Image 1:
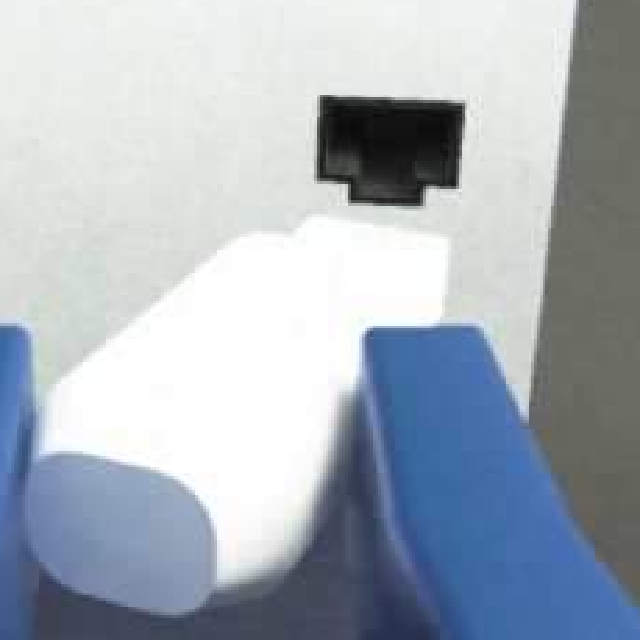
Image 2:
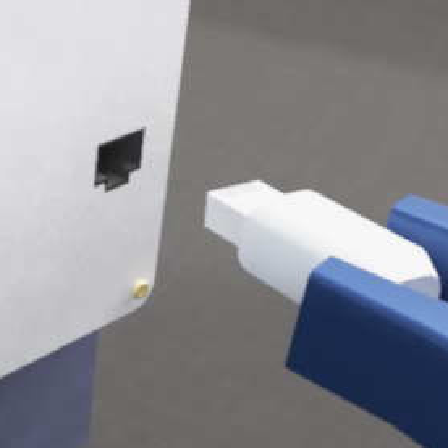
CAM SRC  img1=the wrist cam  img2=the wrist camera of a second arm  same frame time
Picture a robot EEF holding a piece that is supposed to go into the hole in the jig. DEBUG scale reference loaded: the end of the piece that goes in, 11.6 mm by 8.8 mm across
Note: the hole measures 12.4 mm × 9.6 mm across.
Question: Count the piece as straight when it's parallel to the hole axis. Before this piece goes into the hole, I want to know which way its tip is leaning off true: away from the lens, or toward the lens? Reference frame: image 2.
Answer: Away from the lens
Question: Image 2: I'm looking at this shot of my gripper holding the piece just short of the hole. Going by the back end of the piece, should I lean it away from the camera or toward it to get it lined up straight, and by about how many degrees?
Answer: Away from the camera, 17°
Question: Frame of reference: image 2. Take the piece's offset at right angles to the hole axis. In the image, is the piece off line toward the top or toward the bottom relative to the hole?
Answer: Toward the top
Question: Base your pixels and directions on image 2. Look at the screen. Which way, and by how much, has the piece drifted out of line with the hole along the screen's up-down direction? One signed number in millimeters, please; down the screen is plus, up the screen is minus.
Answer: -0.7 mm
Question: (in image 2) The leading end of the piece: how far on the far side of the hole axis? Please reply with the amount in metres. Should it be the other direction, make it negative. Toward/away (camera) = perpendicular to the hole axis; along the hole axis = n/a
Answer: -0.0004
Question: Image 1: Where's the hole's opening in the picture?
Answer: (389, 142)
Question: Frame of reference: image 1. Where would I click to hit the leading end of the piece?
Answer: (378, 263)
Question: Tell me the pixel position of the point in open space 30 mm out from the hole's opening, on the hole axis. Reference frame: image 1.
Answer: (377, 278)
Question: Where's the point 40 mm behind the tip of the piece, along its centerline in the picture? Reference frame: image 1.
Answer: (179, 469)
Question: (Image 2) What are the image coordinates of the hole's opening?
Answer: (119, 157)
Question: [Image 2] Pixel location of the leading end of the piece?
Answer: (230, 203)
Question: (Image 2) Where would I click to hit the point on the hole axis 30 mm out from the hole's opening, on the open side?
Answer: (234, 209)
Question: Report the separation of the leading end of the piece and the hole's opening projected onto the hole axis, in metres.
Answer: 0.0289 m
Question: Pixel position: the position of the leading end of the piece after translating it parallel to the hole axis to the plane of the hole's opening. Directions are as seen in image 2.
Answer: (119, 153)
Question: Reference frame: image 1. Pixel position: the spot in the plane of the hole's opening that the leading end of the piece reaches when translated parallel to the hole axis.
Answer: (389, 134)
